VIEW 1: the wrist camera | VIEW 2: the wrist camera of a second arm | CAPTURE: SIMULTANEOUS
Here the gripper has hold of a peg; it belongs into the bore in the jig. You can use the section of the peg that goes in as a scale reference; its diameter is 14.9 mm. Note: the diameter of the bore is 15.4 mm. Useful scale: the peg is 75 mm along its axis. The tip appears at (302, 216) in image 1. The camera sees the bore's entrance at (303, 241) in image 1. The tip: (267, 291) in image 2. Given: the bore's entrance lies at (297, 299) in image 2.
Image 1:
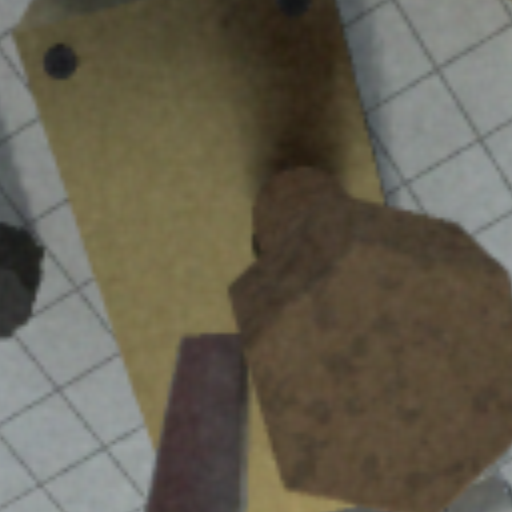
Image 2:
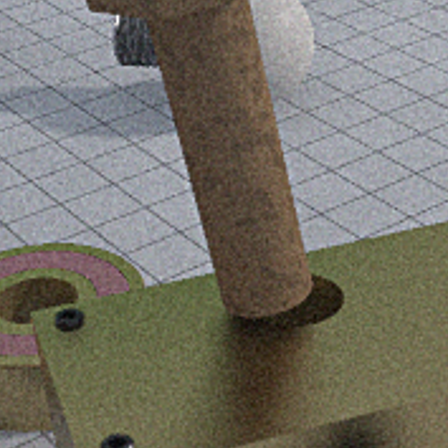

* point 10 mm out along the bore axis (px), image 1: (307, 267)
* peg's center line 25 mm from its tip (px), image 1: (325, 257)
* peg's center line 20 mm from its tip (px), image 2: (240, 182)
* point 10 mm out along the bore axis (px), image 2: (294, 247)
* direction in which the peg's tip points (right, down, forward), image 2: [0.18, 0.82, 0.54]
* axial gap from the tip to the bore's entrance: 2.1 mm
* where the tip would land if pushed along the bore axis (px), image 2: (268, 302)
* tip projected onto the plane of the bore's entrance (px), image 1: (301, 211)
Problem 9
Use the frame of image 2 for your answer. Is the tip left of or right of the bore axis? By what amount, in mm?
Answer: 4.8 mm left
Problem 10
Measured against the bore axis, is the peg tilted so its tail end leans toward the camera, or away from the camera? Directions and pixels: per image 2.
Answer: away
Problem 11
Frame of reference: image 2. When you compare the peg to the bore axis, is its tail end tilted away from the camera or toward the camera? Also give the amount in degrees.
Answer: 3° away
